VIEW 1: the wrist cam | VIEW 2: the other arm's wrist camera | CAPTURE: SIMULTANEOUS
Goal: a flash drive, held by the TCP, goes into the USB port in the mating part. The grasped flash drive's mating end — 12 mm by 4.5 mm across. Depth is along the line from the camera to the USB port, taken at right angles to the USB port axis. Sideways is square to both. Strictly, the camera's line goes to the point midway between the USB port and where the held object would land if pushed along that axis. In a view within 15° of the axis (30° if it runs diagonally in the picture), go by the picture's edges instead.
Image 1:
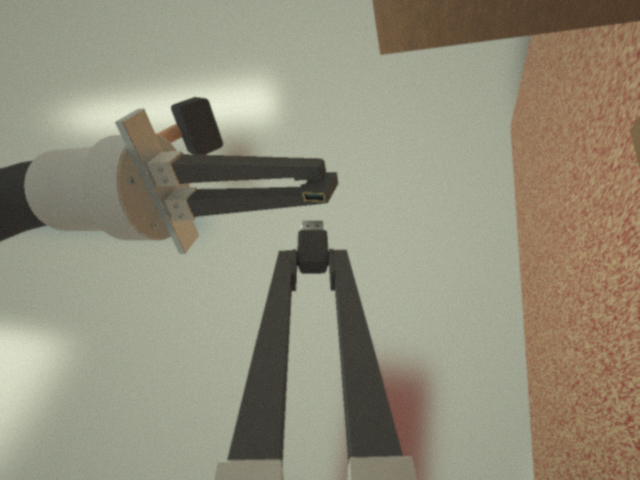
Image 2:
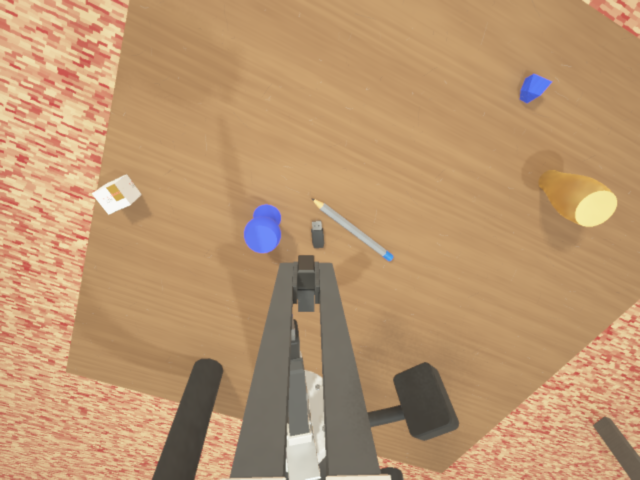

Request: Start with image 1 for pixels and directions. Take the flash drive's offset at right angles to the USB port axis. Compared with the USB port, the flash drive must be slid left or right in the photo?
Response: Left

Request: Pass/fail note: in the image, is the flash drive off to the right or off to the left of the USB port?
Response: Off to the right

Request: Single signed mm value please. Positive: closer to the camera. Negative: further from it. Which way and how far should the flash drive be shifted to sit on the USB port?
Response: 6.1

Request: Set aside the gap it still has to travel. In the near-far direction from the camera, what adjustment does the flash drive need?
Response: Move it nearer the camera.

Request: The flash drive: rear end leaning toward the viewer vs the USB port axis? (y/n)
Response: Yes

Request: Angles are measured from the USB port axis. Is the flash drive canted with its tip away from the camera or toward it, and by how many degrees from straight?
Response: Tip away from the camera, 12°

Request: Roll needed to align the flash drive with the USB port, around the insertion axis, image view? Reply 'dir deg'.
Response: ccw 9

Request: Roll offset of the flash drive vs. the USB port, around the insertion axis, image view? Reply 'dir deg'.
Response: cw 9

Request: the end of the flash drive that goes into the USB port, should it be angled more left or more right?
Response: right

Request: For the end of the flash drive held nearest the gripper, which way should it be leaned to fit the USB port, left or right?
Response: left

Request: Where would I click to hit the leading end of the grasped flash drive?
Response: (312, 223)

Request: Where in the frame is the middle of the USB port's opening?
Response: (314, 197)

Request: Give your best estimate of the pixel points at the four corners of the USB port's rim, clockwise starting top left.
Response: (303, 193), (323, 193), (324, 200), (305, 200)

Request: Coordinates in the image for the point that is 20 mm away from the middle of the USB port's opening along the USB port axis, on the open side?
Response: (302, 216)

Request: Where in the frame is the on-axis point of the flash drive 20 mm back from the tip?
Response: (312, 245)

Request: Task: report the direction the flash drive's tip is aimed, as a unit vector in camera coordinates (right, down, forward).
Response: [-0.02, -0.59, 0.81]

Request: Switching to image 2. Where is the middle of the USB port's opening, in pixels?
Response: (306, 302)

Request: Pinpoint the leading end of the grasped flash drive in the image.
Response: (289, 320)

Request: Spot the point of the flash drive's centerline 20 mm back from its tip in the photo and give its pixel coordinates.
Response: (290, 338)

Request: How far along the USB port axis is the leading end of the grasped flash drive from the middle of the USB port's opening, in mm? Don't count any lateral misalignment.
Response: 13.9 mm

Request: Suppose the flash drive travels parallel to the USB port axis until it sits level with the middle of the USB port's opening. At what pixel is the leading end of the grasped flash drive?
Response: (288, 299)

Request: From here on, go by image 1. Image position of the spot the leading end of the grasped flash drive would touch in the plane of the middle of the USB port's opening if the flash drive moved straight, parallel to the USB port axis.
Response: (320, 210)

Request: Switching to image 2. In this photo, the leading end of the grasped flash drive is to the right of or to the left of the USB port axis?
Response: Left
